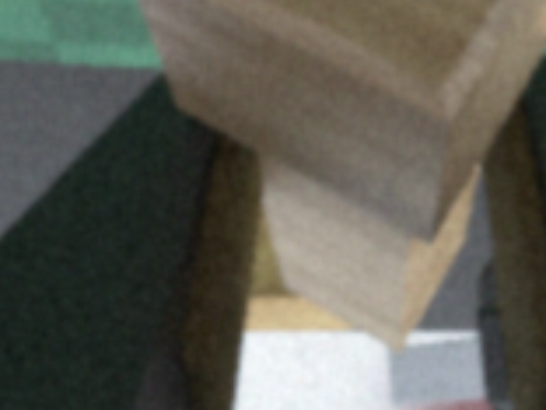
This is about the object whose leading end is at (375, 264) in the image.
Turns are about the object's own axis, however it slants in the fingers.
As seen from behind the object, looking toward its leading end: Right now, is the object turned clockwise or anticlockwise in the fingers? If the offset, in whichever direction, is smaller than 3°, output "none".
clockwise
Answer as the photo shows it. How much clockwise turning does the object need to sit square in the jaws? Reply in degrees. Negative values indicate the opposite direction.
-30
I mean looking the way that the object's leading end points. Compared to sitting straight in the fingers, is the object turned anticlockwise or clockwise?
clockwise
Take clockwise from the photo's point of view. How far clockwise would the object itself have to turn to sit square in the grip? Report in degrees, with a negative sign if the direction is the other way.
-30
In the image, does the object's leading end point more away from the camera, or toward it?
away
